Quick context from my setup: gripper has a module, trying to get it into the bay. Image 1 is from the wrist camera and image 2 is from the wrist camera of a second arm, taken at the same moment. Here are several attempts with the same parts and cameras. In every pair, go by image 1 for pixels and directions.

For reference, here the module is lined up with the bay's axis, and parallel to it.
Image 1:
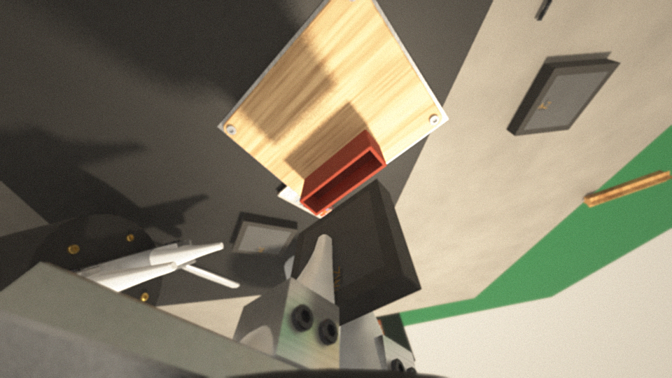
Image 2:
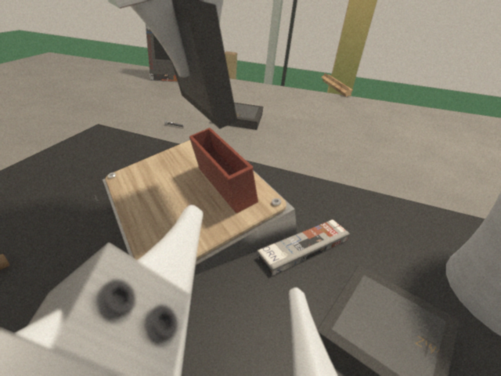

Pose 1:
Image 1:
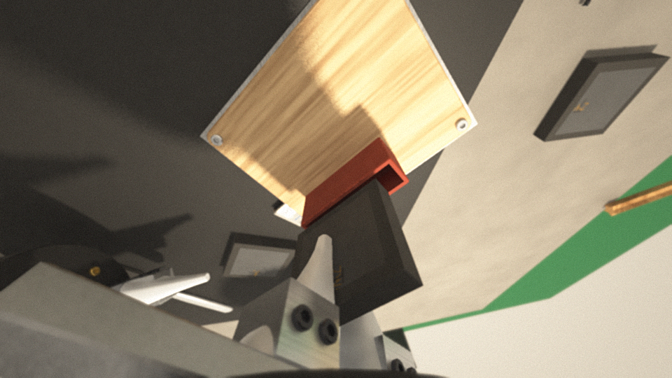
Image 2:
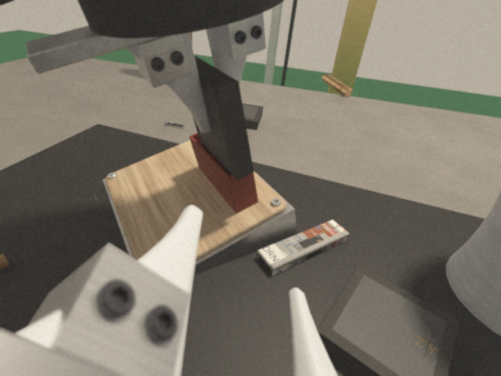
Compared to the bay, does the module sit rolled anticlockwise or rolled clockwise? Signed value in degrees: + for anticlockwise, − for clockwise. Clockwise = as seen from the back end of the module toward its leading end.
0
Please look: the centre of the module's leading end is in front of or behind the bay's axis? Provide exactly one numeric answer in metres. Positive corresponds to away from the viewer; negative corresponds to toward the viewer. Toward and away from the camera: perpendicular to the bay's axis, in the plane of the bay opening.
+0.0049
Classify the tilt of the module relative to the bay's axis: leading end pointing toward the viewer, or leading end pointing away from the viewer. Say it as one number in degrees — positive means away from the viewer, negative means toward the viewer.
0
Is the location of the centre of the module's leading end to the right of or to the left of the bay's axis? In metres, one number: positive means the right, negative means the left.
-0.0057
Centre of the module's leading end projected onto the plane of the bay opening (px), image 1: (340,214)
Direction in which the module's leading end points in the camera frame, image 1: [-0.02, -0.55, 0.84]
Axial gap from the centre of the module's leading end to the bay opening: 0.0002 m

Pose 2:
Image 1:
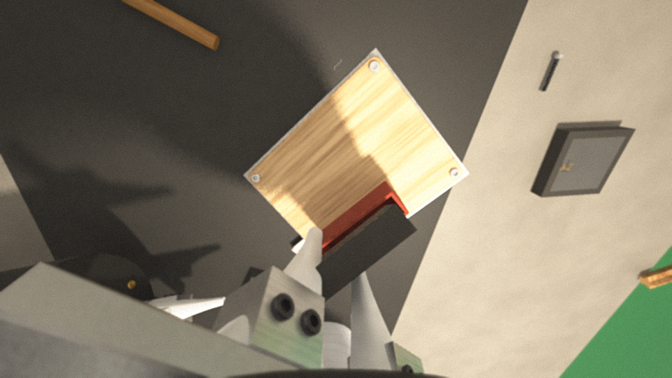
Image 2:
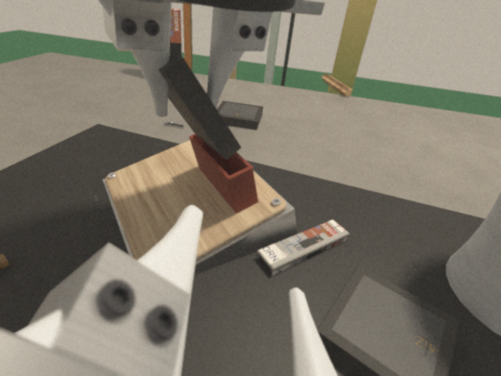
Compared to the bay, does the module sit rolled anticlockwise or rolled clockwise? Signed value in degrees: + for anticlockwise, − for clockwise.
0
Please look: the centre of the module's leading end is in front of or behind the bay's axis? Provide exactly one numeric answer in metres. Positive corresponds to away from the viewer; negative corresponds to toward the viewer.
+0.0015
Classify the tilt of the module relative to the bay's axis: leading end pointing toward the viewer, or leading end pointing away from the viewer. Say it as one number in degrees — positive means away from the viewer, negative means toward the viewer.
+19
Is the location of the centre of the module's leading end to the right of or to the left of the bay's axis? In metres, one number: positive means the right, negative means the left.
-0.0035
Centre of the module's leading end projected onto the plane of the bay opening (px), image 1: (353,235)
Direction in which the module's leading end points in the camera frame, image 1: [0.14, 0.05, 0.99]
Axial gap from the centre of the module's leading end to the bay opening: 0.0094 m

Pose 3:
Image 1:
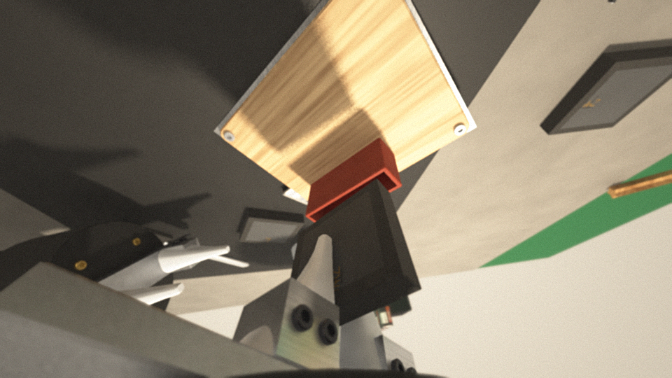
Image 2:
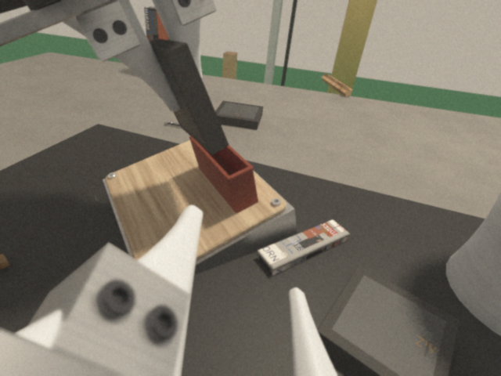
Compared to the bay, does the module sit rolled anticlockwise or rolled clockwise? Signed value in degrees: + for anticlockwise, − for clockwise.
0
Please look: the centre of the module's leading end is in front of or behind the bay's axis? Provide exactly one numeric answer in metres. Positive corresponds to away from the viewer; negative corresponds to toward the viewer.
-0.0049
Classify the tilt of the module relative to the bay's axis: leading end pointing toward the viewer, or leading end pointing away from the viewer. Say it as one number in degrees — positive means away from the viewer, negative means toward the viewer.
+10
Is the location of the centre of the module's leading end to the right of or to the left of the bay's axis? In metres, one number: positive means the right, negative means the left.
-0.0043
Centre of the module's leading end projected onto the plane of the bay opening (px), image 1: (341,195)
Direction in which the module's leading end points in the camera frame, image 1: [0.00, -0.56, 0.83]
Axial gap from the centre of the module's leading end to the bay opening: 0.0126 m
